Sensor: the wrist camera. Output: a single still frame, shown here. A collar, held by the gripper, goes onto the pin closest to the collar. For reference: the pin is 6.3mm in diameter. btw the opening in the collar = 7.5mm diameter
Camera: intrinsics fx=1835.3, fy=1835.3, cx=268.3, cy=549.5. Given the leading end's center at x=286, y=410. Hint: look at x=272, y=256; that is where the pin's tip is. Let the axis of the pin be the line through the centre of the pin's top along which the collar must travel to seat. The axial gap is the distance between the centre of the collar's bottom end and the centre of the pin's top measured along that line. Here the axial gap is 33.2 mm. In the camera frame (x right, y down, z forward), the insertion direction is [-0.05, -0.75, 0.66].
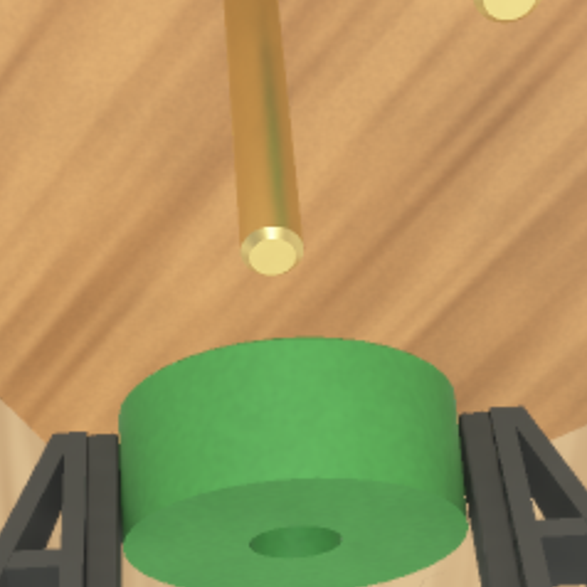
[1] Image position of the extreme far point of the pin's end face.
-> x=274, y=274
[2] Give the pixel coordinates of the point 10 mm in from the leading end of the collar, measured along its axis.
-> x=294, y=523
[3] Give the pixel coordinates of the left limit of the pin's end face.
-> x=249, y=259
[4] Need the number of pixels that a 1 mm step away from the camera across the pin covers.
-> 7.9
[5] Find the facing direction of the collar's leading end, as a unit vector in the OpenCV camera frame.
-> [-0.06, -0.94, 0.33]
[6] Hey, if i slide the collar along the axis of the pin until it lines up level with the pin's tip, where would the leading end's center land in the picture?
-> x=265, y=163
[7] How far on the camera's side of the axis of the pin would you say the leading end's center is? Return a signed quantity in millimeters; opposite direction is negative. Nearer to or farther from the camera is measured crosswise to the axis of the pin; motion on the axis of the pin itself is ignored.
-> 11.4
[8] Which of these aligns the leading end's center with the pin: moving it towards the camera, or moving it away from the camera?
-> away
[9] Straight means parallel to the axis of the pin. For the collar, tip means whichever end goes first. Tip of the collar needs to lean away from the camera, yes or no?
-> Yes
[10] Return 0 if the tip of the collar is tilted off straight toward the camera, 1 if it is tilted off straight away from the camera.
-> 0
